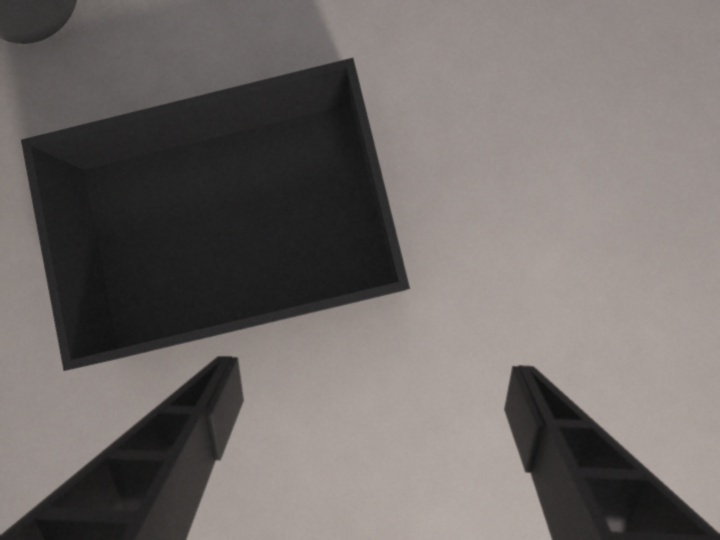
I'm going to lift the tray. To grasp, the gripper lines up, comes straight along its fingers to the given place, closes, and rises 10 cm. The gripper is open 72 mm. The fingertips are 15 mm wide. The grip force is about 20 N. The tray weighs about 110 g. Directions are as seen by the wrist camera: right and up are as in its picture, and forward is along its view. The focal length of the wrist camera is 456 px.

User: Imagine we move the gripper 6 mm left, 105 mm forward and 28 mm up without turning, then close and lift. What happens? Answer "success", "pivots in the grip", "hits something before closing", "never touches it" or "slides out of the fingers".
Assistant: hits something before closing

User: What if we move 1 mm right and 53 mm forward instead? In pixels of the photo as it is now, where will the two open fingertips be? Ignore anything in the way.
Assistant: (279, 346) and (465, 351)

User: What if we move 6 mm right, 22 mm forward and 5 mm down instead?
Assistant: (277, 377) and (503, 384)

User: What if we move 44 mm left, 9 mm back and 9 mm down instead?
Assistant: (59, 423) and (342, 434)

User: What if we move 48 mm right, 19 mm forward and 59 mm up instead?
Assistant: (408, 176) and (641, 180)
